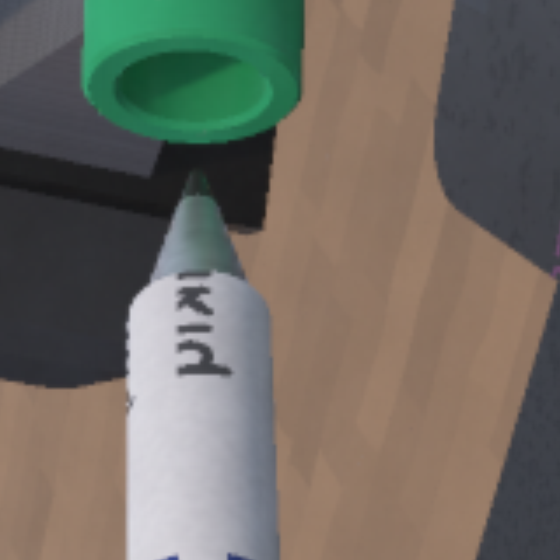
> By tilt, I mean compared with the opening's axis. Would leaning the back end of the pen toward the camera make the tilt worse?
Yes
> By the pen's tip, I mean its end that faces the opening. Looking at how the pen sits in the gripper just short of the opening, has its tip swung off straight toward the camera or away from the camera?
Its tip has swung 17° away from the camera.
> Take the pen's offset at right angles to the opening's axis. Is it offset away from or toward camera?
Away
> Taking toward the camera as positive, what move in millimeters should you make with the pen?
3 mm
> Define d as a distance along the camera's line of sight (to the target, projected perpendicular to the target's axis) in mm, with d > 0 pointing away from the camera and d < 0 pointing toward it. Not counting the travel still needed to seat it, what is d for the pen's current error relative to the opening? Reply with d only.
3
